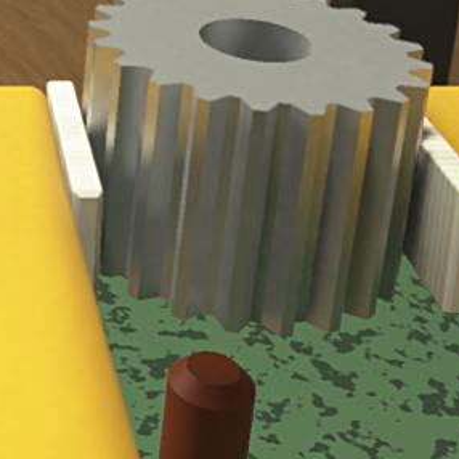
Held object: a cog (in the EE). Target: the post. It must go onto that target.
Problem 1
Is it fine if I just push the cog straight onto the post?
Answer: Yes. It's lined up and straight, so slide it straight on.
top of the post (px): [213, 367]
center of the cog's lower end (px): [230, 239]

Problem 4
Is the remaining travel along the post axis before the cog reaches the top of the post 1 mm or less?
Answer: no
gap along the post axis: 14 mm
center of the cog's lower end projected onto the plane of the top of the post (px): [214, 370]
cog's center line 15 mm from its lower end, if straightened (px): [249, 89]
